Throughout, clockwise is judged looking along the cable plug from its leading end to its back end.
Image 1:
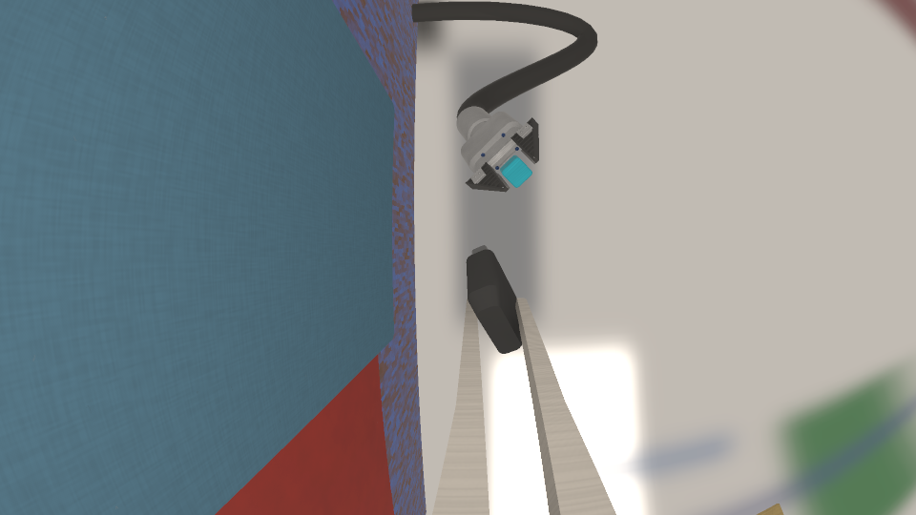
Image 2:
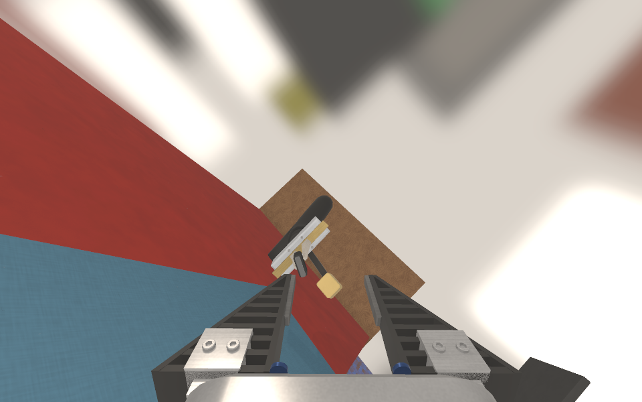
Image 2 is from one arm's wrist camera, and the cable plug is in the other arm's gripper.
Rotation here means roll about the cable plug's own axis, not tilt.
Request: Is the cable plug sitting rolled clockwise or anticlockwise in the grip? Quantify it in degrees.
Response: Clockwise, 27 deg
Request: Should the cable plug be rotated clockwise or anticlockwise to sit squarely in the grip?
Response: Anticlockwise
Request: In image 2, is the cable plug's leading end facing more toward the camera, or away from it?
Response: Toward
